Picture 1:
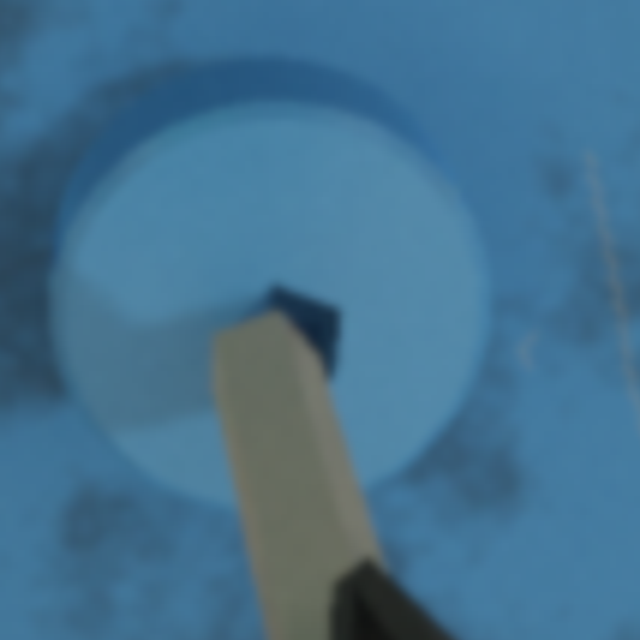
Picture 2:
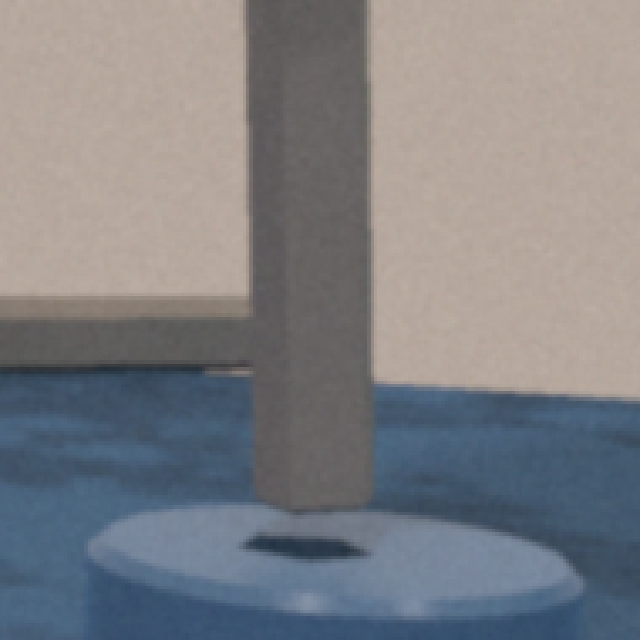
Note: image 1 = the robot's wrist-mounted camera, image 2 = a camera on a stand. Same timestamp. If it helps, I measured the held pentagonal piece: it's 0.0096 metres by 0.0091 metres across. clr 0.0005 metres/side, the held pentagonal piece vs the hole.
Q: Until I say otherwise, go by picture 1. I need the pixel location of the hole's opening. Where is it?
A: (287, 341)

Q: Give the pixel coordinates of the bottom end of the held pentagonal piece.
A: (260, 358)

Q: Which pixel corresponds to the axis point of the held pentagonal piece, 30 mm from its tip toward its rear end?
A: (309, 542)

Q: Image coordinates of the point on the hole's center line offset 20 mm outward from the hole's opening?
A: (306, 439)

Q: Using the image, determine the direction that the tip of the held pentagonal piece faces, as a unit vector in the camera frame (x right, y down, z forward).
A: [-0.13, -0.38, 0.92]

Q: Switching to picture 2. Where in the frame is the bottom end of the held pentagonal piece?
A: (318, 504)

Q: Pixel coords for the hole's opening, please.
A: (304, 547)

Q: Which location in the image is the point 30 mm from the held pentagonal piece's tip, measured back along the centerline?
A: (312, 118)

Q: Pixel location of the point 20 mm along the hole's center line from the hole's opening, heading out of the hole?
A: (323, 291)

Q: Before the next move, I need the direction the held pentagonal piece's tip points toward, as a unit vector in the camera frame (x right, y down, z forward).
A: [0.03, 0.97, 0.22]

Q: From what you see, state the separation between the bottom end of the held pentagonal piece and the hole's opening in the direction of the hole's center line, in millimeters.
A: 3.0 mm

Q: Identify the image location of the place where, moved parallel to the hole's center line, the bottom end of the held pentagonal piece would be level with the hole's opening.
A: (315, 542)

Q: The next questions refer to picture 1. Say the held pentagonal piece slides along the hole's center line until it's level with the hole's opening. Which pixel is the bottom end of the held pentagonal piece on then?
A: (258, 345)

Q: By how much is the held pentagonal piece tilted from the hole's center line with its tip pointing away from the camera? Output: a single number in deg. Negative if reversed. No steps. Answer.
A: -5

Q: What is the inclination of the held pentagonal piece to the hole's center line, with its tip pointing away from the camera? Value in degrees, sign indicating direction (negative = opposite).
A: -5

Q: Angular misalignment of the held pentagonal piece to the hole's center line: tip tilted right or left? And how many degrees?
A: left, 3°

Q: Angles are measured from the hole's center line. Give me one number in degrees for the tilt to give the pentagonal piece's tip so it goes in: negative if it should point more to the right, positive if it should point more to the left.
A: -3°

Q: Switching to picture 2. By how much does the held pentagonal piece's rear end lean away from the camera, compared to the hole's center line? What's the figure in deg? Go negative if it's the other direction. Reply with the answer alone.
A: -1
